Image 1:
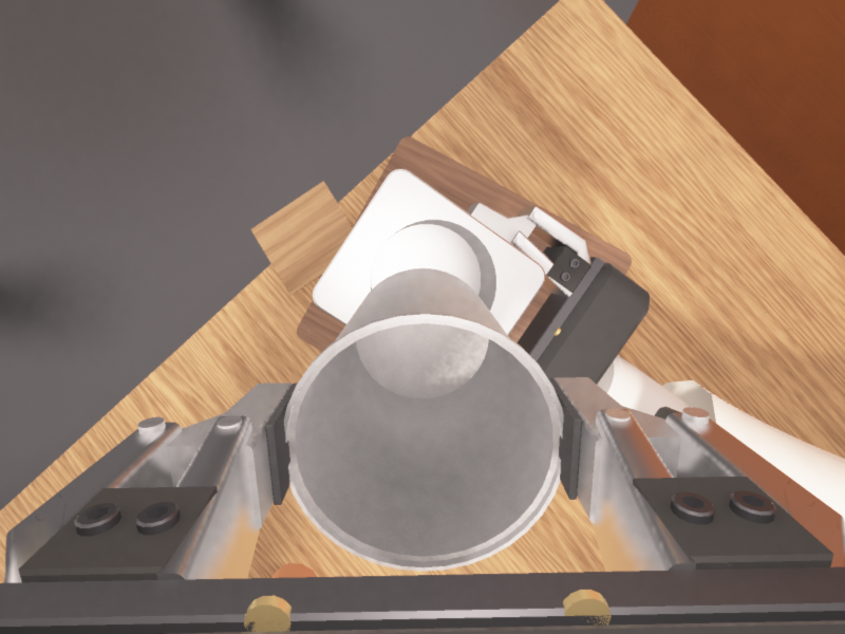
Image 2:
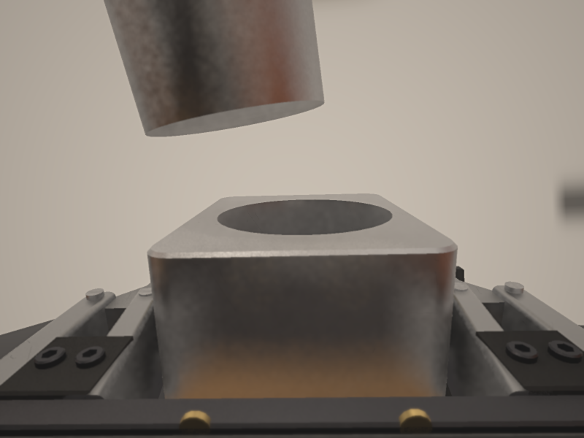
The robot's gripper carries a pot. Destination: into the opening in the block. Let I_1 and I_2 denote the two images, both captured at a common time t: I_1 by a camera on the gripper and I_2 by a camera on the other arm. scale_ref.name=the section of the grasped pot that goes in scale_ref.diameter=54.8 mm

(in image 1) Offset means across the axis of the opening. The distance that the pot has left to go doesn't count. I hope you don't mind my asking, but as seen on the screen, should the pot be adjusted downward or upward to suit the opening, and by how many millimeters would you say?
Upward, 18.9 mm

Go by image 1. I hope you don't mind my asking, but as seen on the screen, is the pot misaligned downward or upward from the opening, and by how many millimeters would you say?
Downward, 18.9 mm

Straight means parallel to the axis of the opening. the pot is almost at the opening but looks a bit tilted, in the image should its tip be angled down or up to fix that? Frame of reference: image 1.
its tip should be angled down.

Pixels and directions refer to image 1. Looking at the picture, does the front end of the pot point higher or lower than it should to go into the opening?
higher

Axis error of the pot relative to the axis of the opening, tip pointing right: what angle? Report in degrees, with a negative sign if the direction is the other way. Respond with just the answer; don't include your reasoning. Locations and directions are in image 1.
+5
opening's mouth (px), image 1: (434, 284)
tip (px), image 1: (422, 336)
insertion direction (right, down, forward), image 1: [-0.09, -0.12, 0.99]
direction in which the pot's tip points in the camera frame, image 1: [-0.01, -0.26, 0.97]
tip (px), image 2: (237, 120)
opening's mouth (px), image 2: (303, 212)
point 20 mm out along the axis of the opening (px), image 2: (302, 153)
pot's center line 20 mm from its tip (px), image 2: (223, 52)
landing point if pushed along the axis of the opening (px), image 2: (243, 216)
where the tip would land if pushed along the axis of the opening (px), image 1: (416, 325)

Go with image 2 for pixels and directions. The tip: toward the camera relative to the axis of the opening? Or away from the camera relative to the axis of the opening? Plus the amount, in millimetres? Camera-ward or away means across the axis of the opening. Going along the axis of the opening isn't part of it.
2.2 mm toward
